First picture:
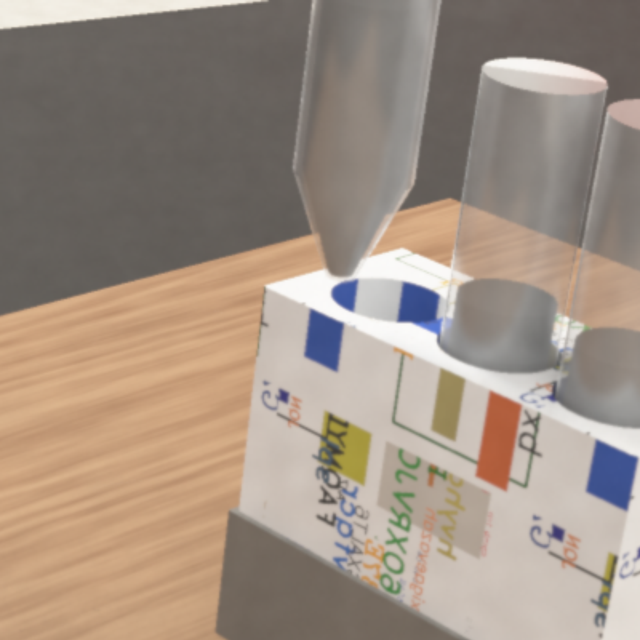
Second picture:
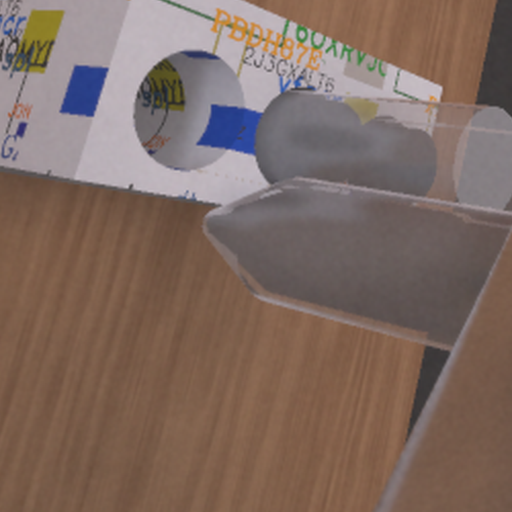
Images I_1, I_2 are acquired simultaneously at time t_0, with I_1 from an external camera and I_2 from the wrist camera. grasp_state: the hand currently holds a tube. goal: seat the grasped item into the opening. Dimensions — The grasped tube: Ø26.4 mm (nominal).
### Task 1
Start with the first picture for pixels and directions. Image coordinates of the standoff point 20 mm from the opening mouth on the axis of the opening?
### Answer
(401, 218)
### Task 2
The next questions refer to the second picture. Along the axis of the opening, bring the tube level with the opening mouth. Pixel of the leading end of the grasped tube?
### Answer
(180, 216)
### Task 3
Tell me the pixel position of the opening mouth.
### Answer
(192, 110)
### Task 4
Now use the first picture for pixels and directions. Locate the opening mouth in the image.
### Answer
(389, 299)
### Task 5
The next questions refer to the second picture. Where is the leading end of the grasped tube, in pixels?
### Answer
(215, 223)
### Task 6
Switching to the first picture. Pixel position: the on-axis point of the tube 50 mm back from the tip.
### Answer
(369, 55)
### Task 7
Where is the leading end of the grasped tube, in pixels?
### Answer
(340, 276)
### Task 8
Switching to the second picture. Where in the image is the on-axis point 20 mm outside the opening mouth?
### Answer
(251, 116)
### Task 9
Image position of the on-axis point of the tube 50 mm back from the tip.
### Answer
(385, 260)
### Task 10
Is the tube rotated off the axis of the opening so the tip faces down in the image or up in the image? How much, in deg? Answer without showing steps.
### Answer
0°
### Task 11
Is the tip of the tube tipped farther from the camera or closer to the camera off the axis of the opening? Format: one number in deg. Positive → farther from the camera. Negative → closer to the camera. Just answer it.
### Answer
0
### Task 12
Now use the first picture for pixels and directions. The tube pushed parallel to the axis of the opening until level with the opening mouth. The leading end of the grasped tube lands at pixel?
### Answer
(333, 327)
